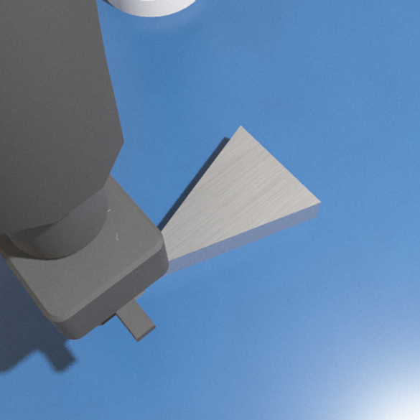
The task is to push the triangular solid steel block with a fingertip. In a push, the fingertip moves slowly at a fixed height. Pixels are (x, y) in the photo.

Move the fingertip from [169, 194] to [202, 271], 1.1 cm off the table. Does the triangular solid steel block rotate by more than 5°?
Yes.
